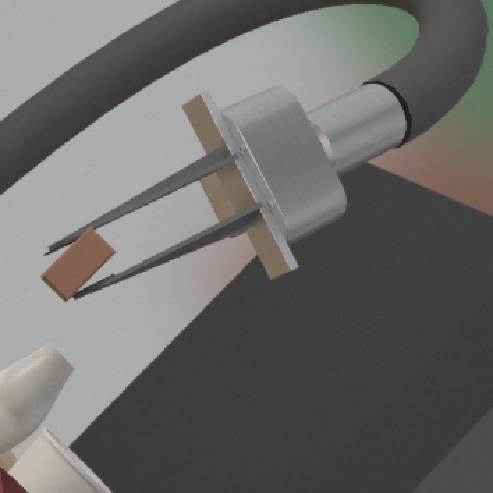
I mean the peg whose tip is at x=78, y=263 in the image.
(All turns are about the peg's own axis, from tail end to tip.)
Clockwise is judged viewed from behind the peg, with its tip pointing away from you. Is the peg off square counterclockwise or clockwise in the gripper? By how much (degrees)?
clockwise, 18.1 degrees
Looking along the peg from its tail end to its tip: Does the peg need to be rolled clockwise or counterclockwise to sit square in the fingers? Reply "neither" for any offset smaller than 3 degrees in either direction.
counterclockwise
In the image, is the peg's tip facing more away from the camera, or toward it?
toward
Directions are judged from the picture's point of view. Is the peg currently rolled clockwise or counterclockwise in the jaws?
counterclockwise
